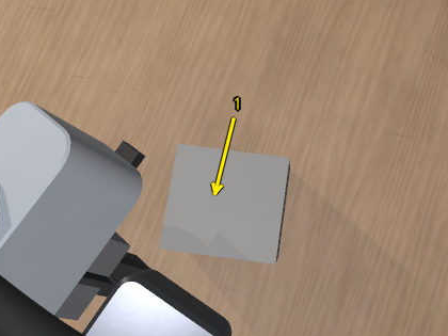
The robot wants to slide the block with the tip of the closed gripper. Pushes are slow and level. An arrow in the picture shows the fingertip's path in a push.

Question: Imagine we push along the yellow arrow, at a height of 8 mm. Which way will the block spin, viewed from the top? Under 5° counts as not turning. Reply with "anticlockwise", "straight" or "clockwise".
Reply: anticlockwise
